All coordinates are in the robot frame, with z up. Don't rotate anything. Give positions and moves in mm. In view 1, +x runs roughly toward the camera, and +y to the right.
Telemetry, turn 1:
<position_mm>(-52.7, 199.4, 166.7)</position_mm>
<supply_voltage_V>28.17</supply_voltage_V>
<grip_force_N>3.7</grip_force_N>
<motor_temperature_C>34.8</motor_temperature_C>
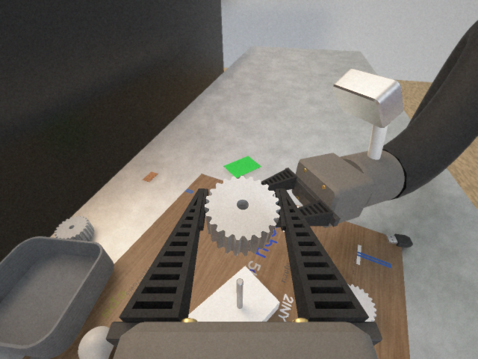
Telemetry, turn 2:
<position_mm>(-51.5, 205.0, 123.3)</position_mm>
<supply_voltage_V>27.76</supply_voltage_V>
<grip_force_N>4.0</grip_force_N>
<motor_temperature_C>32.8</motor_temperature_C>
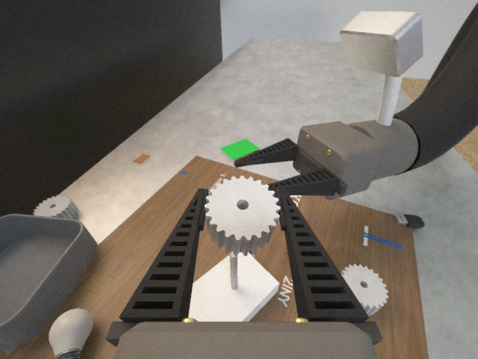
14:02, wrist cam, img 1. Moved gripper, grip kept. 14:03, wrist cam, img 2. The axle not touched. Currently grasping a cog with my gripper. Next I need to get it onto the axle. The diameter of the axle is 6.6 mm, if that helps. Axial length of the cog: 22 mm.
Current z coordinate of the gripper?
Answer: 123.3
